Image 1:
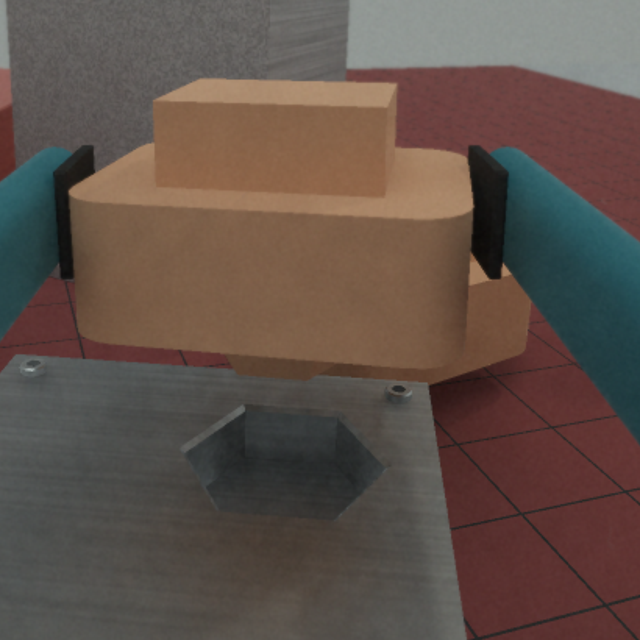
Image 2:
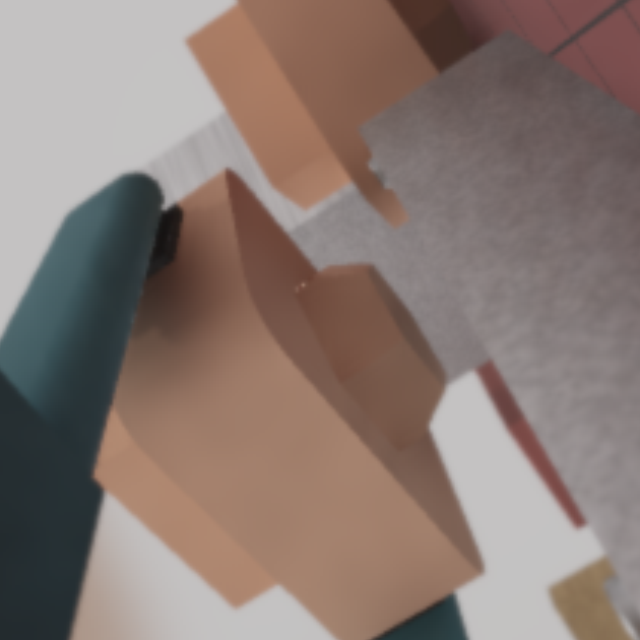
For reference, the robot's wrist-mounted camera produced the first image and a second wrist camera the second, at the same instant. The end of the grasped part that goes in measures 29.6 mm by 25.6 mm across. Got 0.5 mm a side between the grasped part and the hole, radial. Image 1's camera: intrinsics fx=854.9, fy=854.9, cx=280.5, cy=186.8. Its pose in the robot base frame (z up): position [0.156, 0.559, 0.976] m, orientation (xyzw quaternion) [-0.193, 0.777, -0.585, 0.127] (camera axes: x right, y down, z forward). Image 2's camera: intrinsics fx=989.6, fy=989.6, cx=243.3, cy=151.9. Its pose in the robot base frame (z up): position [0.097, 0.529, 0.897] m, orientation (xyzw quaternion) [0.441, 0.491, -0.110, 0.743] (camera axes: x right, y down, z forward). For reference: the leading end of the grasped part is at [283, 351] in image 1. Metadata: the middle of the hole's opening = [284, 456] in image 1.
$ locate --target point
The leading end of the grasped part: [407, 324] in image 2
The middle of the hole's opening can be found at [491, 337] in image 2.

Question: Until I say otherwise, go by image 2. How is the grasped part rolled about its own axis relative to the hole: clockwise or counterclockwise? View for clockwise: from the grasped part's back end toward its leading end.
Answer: Clockwise
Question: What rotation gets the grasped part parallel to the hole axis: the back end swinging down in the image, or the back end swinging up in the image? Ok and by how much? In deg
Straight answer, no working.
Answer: Up, 1°
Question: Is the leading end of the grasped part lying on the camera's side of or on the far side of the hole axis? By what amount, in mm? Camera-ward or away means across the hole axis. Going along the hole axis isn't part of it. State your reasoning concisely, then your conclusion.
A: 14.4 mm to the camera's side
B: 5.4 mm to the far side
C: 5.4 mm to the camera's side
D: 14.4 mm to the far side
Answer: Image 2: leading end at [407, 324], hole at [491, 337]
Image 1: leading end at [283, 351], hole at [284, 456]
Let g be the gap along the axis, d the offset away from image 2's camera, and s the offset downward in image 2
s ≈ -7.1 mm
In image 2 it looks 9.0 mm out along the axis: 1.0 g - 0.02 d = 9.0
In image 1 it looks 16.7 mm out along the axis: 0.83 g + 0.49 d - 0.27 s = 16.7
Solving: g = 9.3 mm, d = 14.4 mm
=> D
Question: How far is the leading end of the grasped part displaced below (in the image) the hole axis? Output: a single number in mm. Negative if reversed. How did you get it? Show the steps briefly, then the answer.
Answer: Leading end at [407, 324], hole at [491, 337]
Gap along the axis ≈ 9.3 mm
Pushed straight in, it lands at [463, 289]
Its miss has a component of 54.9 px up in the image
Scale that way ≈ 7.76 px/mm
Offset = 54.9 / 7.76 = 7.1 mm
=> -7.1
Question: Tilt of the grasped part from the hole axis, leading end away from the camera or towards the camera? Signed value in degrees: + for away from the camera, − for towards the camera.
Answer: -2
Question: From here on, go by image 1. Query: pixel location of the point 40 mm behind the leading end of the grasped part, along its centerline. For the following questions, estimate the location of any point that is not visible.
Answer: [283, 115]
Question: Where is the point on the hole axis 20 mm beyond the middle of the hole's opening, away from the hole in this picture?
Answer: [288, 336]
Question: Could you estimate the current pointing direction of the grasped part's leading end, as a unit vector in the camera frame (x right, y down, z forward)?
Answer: [0.00, 0.97, 0.25]
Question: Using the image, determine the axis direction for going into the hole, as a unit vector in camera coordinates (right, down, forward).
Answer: [-0.03, 0.96, 0.28]
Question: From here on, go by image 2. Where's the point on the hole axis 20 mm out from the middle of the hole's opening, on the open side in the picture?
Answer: [357, 418]
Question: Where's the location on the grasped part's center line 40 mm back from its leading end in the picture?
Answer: [182, 467]
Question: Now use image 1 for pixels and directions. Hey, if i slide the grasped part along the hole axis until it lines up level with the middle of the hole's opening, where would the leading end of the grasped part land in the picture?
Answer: [281, 401]
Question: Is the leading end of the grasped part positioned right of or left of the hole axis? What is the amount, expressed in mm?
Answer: Left, 0.8 mm
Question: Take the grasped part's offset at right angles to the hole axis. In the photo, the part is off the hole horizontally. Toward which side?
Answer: The left side
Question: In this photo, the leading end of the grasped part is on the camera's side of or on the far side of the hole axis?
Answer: Far side
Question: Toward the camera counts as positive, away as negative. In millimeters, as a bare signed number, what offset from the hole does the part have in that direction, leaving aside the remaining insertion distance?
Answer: -16.1
